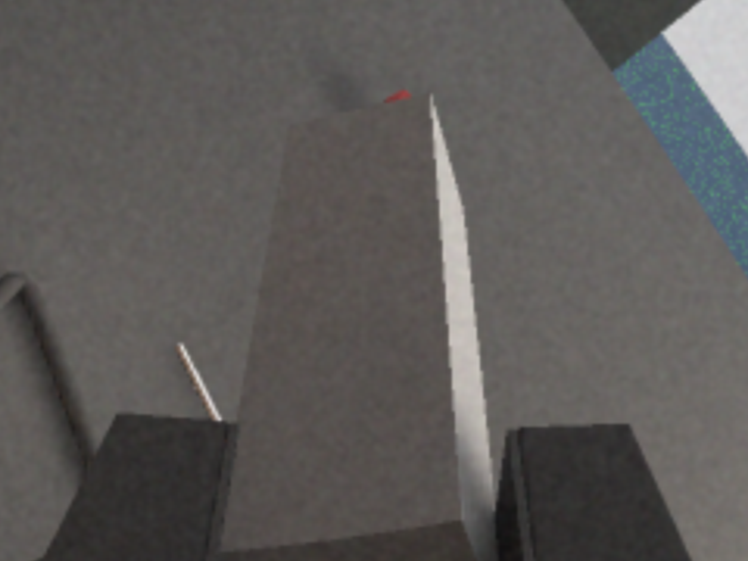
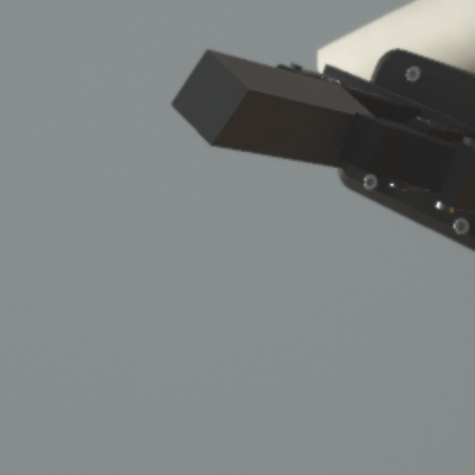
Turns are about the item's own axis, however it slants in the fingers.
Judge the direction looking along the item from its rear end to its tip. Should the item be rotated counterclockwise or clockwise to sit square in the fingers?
Clockwise

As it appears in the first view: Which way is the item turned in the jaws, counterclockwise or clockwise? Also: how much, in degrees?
Counterclockwise, 16°

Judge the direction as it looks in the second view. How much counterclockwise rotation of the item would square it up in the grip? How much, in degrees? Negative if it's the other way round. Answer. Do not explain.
16

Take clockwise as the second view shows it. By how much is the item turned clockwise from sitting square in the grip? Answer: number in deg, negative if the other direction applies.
16
